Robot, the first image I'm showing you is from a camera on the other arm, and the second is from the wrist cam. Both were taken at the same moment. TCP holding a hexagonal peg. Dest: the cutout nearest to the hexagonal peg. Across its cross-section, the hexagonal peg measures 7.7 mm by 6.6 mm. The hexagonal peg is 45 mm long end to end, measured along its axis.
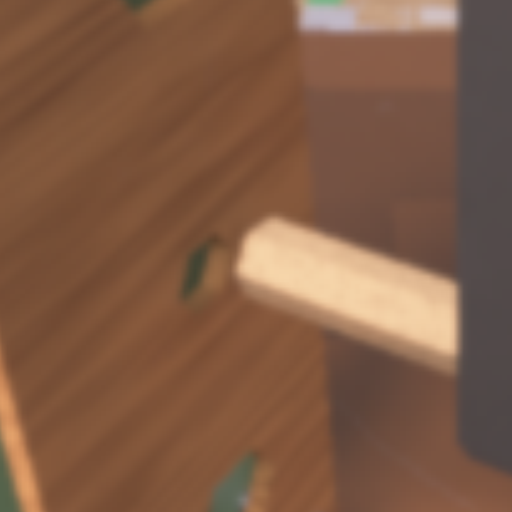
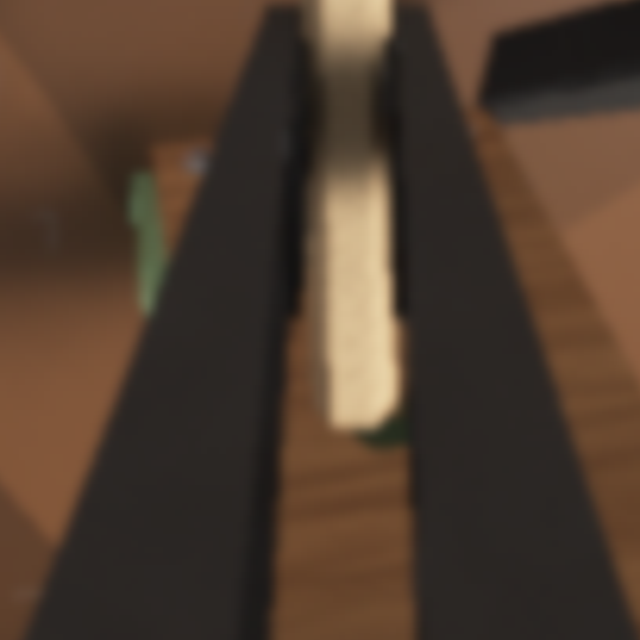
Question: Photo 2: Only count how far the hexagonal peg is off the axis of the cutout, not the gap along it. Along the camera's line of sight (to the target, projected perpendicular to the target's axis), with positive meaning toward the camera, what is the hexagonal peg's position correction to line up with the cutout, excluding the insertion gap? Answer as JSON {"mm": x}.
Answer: {"mm": -2}
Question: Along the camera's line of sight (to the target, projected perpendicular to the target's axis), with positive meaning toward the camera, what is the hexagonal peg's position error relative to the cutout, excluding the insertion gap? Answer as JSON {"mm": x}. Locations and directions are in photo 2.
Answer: {"mm": 2}
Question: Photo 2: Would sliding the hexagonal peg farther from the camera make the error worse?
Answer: No
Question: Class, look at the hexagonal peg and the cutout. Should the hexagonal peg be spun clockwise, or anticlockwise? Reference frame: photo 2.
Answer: anticlockwise
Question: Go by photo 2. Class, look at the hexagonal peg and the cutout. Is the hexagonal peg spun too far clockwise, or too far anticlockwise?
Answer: clockwise
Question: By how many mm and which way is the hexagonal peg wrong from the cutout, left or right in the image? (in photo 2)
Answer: 3 mm left
